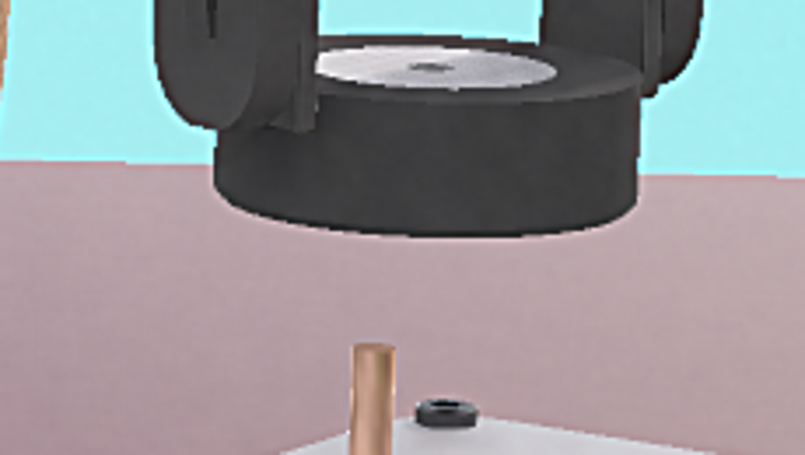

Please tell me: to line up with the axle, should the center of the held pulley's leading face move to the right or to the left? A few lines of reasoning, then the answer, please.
Bottom at [424, 200], axle at [374, 347]
Gap along the axis ≈ 6.6 mm
Pushed straight on, it lands at [421, 273]
Its miss has a component of 44.5 px to the right
Scale that way ≈ 11.64 px/mm
Offset = 44.5 / 11.64 = 3.8 mm
Answer: Left
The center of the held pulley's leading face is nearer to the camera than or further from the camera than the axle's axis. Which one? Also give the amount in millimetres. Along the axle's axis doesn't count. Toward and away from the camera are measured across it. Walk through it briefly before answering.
Bottom at [424, 200], axle at [374, 347]
Gap along the axis ≈ 6.6 mm
Pushed straight on, it lands at [421, 273]
Its miss has a component of 75.4 px further from the camera
Scale that way ≈ 2.26 px/mm
Offset = 75.4 / 2.26 = 33.4 mm
Answer: 33.4 mm further
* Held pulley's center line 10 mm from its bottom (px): [429, 88]
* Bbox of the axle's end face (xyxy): [352, 343, 396, 352]
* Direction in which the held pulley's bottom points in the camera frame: [-0.03, 0.97, 0.23]
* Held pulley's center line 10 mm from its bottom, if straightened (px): [429, 88]
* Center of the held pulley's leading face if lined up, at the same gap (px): [377, 270]
